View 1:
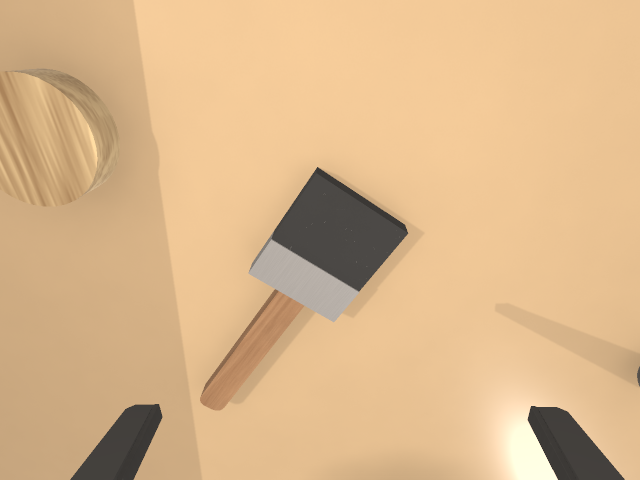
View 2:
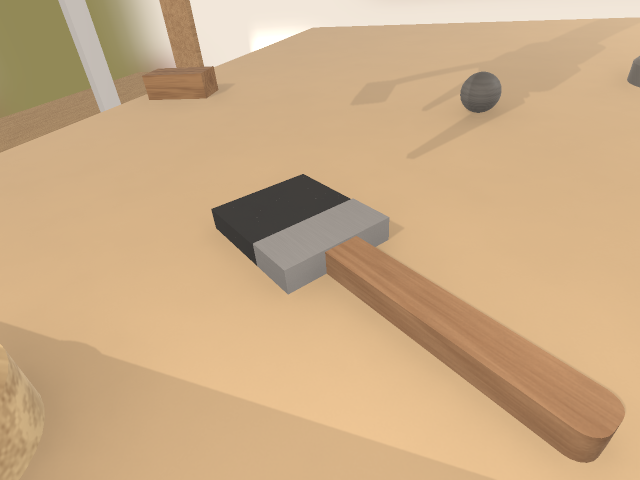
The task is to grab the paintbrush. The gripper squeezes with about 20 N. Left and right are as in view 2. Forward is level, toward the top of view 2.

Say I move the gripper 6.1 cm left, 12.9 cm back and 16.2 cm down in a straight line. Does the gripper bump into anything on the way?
Yes.
